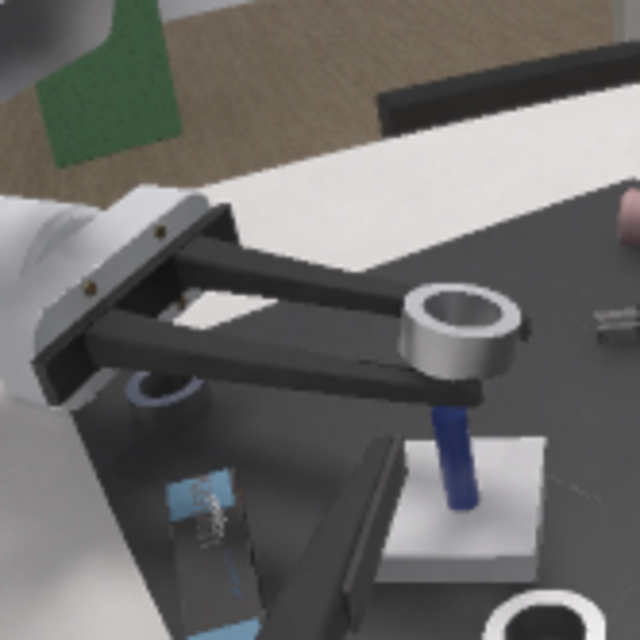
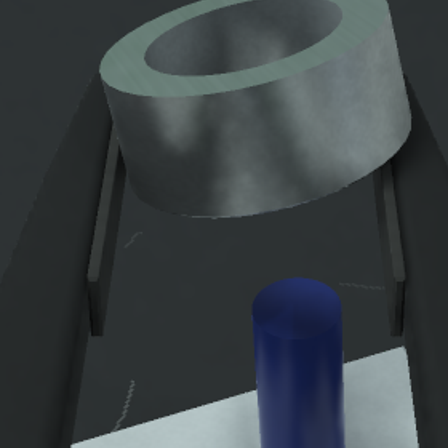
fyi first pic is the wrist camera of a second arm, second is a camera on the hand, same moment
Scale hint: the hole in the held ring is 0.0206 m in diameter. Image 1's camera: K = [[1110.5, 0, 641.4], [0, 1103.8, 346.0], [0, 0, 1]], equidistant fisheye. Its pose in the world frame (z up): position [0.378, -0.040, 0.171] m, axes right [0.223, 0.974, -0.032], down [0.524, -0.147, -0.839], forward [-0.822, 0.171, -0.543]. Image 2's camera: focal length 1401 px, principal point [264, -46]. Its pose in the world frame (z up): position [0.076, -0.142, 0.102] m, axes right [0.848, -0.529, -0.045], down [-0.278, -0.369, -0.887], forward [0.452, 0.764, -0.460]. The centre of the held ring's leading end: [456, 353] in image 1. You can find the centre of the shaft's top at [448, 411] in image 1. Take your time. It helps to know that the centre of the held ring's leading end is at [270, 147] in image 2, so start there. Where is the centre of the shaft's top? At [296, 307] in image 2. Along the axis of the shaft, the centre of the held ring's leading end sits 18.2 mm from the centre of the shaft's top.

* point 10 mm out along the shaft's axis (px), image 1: [443, 381]
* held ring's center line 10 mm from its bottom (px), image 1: [461, 318]
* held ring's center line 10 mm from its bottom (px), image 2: [249, 59]
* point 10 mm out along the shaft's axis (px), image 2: [293, 233]
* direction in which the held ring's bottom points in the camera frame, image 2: [0.22, 0.94, 0.27]
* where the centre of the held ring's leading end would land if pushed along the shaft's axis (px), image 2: [277, 283]
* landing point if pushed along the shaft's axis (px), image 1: [464, 410]

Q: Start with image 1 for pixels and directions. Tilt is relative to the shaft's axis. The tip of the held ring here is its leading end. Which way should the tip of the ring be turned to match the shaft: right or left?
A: Right

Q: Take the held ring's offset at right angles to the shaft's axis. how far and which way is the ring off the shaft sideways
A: 4 mm right

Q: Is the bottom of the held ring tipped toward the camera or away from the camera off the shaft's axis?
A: toward

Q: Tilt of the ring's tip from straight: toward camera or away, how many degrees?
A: Toward, 3°

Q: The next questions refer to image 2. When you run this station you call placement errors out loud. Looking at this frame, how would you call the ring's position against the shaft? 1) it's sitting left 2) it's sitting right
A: 1

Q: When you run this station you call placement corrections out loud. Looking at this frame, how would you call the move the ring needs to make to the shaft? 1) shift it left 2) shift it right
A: 2

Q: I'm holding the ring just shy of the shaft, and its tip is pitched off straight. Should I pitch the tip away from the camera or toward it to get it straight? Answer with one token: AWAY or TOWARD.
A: AWAY

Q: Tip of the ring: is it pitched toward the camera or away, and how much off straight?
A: Toward, 11°
